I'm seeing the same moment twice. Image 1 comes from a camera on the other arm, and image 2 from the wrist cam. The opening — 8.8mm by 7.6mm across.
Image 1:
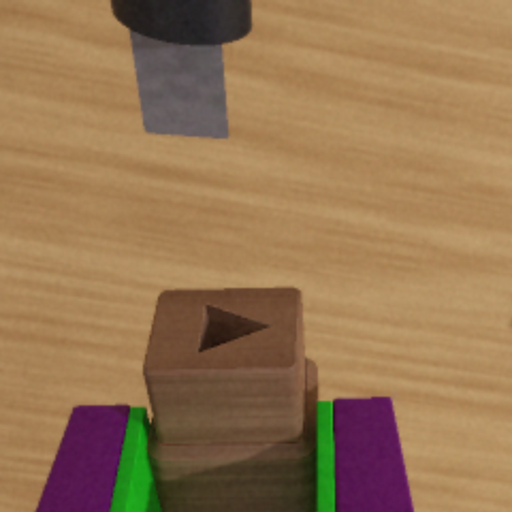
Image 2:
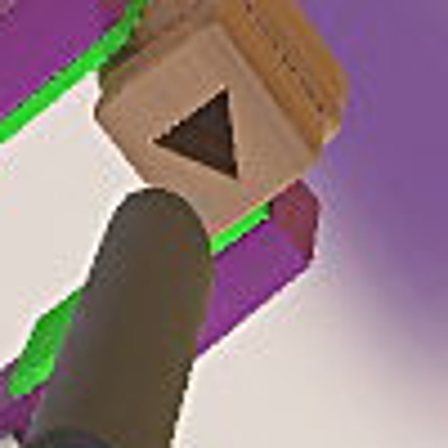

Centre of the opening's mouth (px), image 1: (224, 326)
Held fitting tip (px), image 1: (192, 124)
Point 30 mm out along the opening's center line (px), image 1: (187, 41)
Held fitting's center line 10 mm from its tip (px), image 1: (180, 9)
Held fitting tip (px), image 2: (173, 219)
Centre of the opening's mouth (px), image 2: (205, 137)
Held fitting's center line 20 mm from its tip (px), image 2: (137, 330)
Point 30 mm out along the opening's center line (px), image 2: (163, 260)
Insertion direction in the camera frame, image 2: [0.12, -0.58, 0.81]
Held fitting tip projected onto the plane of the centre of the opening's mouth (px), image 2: (204, 130)
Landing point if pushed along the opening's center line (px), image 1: (219, 325)

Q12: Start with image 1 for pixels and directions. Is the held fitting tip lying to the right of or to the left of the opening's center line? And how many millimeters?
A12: Left, 0.5 mm

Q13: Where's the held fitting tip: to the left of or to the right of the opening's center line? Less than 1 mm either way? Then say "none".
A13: none

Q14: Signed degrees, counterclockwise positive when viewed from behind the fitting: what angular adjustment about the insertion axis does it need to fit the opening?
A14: +38

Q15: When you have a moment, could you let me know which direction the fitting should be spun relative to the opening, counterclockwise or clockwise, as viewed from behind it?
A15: Counterclockwise

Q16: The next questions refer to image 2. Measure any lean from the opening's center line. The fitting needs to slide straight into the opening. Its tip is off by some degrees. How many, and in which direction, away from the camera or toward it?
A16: 3 degrees, toward the camera.

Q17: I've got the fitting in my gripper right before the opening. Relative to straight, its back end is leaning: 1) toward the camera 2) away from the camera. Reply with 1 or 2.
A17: 2
